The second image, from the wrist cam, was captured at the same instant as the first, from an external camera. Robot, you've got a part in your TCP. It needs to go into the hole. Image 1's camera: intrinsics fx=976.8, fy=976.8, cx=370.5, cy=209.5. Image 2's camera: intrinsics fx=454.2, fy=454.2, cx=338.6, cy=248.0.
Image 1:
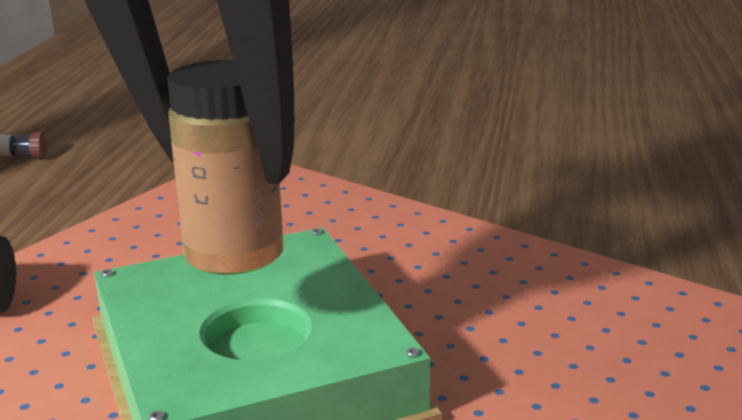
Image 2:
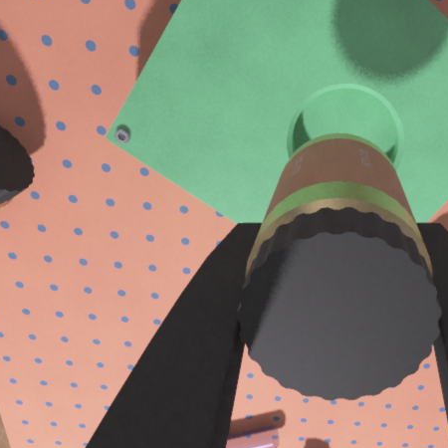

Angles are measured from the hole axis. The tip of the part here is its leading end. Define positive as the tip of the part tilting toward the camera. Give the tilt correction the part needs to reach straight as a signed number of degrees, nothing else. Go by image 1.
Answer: -2
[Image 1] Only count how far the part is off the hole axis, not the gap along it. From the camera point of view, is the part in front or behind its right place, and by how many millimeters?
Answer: In front, 2 mm
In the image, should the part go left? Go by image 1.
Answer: No
